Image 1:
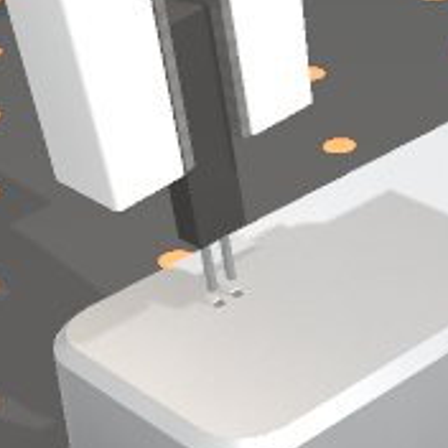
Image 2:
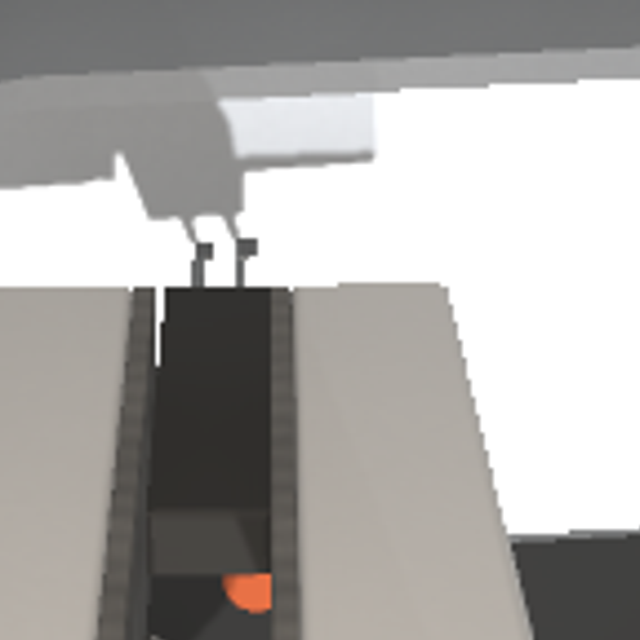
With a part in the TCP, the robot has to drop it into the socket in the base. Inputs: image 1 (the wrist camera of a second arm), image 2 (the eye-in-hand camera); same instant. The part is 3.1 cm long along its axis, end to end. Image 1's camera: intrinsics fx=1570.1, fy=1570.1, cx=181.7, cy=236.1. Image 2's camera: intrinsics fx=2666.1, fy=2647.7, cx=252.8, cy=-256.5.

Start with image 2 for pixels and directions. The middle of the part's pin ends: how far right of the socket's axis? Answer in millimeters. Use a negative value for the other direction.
0
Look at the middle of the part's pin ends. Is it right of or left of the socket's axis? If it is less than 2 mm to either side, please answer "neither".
neither
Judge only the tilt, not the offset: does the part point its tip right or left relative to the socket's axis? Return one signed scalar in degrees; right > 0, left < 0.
5
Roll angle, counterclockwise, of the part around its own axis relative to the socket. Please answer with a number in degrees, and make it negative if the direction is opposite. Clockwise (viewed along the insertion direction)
-1
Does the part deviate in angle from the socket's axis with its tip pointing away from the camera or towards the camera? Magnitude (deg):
Away, 1°
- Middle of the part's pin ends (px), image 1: [222, 283]
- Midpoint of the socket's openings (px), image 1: [227, 297]
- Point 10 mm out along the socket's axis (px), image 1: [219, 214]
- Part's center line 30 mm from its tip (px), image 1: [174, 22]
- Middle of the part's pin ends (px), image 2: [219, 263]
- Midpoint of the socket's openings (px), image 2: [225, 249]
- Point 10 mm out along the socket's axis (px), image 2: [237, 325]
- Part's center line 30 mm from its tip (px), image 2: [209, 531]
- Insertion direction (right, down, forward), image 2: [-0.08, -0.25, 0.96]
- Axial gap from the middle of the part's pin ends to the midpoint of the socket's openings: 2 mm
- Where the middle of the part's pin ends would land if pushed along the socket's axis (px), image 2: [217, 249]
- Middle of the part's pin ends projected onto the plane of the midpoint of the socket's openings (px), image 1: [223, 299]
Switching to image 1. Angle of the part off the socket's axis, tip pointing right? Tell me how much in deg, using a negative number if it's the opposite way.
4
